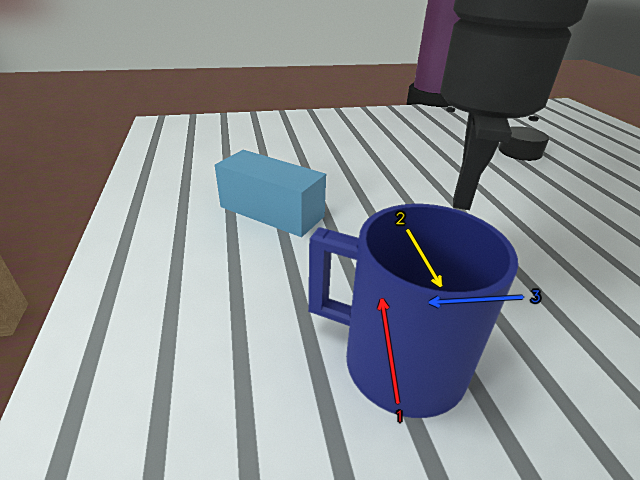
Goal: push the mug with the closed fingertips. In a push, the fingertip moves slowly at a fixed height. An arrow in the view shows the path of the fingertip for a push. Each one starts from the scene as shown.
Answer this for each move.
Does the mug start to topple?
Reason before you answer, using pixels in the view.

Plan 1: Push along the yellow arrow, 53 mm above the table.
Center of mass: [406, 313]
Path: [407, 230] to [440, 285]
The push is 53 mm up, and the edge of the base is 38 mm past the center of mass.
Tipping takes table friction over about 0.7, and most tables have less.
Answer: No

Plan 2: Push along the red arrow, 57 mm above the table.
Center of mass: [406, 313]
Path: [397, 402] to [382, 300]
The push is 57 mm up, and the edge of the base is 34 mm past the center of mass.
Tipping takes table friction over about 0.6, and most tables have less.
Answer: No
